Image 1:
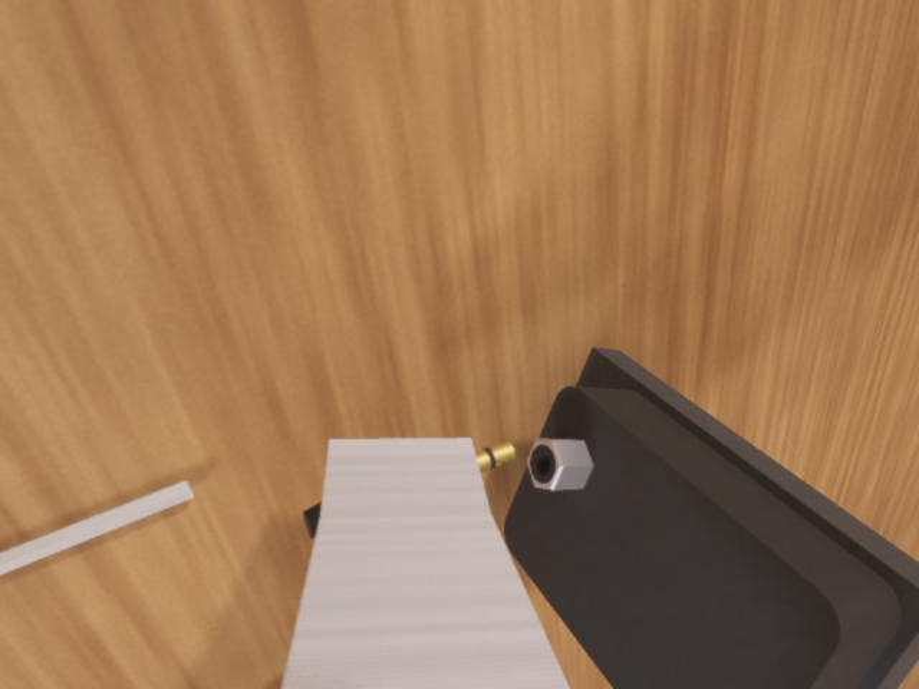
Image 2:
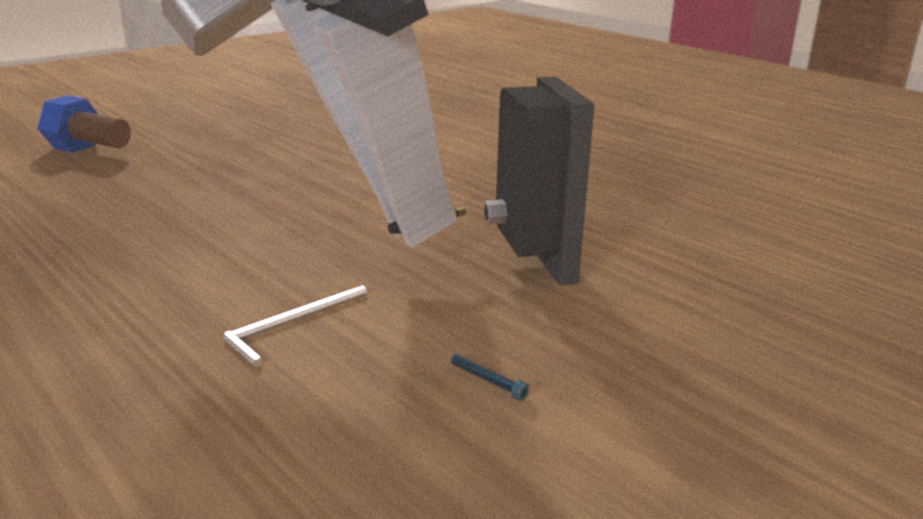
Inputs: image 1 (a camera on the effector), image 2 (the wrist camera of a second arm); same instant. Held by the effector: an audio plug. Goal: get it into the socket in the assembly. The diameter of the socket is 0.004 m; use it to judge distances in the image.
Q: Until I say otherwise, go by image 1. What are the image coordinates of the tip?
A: (511, 449)
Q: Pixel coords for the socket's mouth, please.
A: (542, 464)
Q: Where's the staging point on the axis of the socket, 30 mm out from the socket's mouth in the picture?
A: (394, 466)
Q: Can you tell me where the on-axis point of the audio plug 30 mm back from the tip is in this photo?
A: (345, 511)
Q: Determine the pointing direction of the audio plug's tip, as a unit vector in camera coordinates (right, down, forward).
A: [0.88, -0.25, 0.40]
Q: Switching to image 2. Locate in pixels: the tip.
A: (464, 211)
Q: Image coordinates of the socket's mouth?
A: (486, 212)
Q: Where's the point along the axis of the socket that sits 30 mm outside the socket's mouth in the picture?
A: (415, 218)
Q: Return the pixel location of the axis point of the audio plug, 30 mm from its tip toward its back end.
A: (403, 225)
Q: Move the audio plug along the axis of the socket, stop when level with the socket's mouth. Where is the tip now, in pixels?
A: (484, 209)
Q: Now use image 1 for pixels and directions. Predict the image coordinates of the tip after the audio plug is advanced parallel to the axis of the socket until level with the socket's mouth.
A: (549, 449)
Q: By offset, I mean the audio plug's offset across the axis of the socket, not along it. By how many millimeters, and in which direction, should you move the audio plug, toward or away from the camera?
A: 1.9 mm away from the camera
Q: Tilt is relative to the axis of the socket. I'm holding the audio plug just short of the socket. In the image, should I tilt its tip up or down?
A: Down
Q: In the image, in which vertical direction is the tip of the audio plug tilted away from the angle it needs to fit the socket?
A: Up
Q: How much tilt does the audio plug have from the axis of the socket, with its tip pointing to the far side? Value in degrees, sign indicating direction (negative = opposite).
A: -12
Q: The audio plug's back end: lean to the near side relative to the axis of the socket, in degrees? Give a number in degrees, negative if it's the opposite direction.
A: -12
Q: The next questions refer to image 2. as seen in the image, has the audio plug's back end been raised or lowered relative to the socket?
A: it's been lowered.
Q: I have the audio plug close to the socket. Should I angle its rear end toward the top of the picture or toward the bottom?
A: Top
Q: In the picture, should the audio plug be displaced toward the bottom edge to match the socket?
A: Yes
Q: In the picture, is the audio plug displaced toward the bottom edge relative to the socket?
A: No
